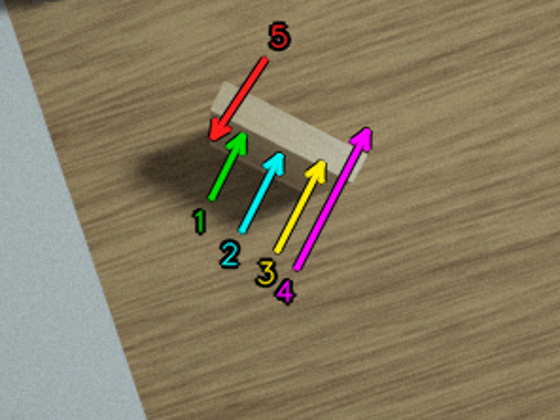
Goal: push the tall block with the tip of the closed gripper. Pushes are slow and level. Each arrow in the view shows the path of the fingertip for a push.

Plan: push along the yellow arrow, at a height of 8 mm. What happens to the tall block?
It slides, and turns counterclockwise by about 25° (seen from above).
